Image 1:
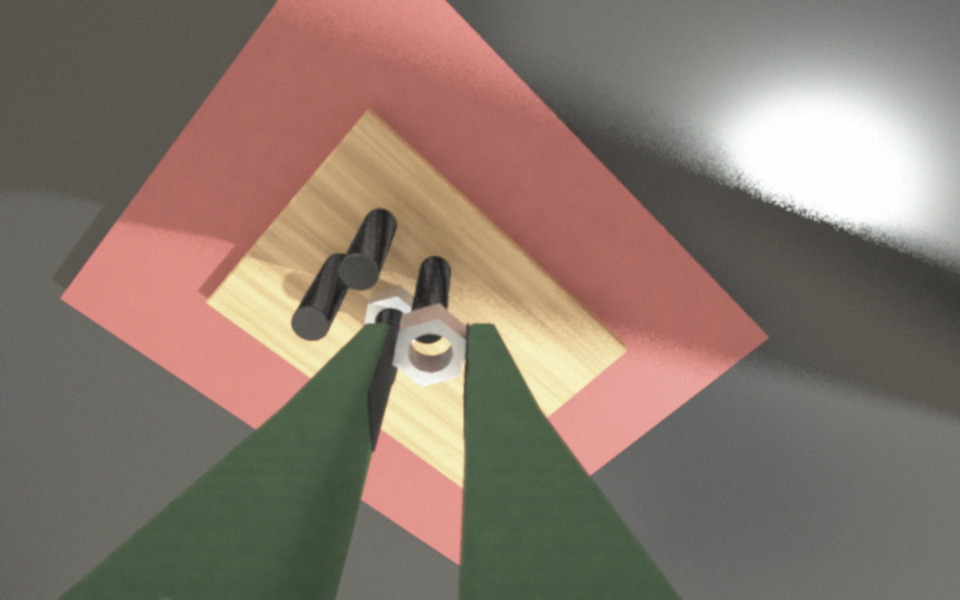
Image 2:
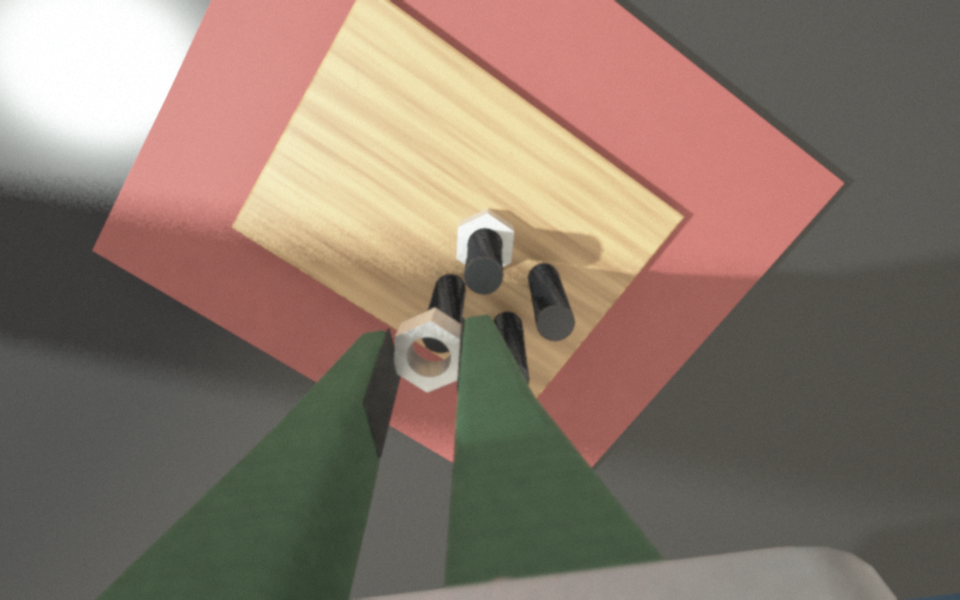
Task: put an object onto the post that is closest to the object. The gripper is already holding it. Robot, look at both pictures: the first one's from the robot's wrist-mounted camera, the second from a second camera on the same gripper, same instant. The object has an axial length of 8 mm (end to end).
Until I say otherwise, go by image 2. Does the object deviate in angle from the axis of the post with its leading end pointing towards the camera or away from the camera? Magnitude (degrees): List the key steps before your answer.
If it were straight, the object would be seen about 24° from end-on
It's seen about 26° from end-on
Its tail end leans 26 - 24 = 2° away from the camera, so its leading end points towards the camera
Answer: towards, 2°
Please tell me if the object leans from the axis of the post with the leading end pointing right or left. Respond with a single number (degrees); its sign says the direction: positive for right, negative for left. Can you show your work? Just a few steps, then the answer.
Leading end at (433, 342)
10 mm back along its center line: (427, 360)
If it were straight, that would be at (429, 359)
The difference has a component of 1.4 px left
At about 4.35 px/mm, that's 1.4 / 4.35 = 0.3 mm
Its tail end leans asin(0.3 / 10) = 2° that way, so its leading end points right
Answer: 2
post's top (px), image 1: (426, 328)
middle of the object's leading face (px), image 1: (431, 336)
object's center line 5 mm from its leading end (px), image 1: (430, 346)
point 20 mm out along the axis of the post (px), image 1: (420, 370)
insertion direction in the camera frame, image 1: [-0.01, -0.42, 0.91]
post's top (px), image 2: (440, 336)
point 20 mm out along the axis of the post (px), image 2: (432, 372)
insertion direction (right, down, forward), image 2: [0.02, -0.34, 0.94]
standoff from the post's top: 3.7 mm
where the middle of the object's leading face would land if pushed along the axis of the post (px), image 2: (434, 336)
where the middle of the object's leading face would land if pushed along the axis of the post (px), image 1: (432, 329)
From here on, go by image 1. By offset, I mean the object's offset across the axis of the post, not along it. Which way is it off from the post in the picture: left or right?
Right
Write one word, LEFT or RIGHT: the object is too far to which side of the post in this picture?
RIGHT
